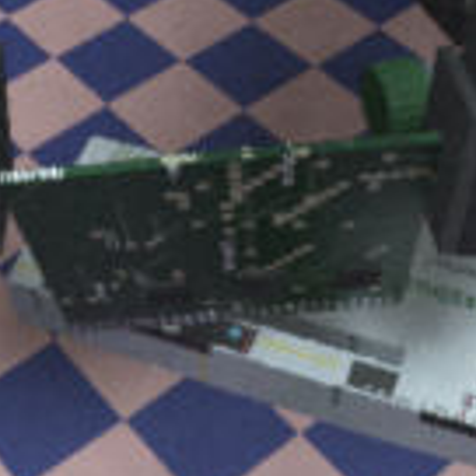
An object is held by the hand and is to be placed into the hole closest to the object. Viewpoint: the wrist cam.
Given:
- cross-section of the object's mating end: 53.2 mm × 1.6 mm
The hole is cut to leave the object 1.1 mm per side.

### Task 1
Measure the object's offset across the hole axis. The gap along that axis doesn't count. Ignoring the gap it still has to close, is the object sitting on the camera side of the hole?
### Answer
Yes
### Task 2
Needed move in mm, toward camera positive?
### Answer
-4.7 mm
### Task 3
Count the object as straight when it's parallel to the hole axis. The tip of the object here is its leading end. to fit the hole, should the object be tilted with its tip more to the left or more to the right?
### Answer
left
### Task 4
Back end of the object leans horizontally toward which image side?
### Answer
Left
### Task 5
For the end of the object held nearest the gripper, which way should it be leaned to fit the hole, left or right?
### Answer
right
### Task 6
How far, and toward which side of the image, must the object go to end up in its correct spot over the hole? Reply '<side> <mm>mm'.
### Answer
right 1.5mm
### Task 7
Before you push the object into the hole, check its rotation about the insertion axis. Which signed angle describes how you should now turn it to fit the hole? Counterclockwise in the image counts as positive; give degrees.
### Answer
-24.5°
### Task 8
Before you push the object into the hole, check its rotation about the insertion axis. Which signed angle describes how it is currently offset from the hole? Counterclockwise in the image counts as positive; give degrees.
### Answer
+24.5°
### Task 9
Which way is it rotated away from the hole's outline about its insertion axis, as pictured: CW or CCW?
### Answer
CCW
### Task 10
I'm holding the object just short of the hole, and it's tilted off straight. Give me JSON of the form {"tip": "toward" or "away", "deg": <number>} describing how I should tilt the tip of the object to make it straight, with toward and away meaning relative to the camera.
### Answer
{"tip": "toward", "deg": 9.7}
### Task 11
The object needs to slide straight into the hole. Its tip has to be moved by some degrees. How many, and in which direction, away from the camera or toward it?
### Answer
9.7 degrees, toward the camera.
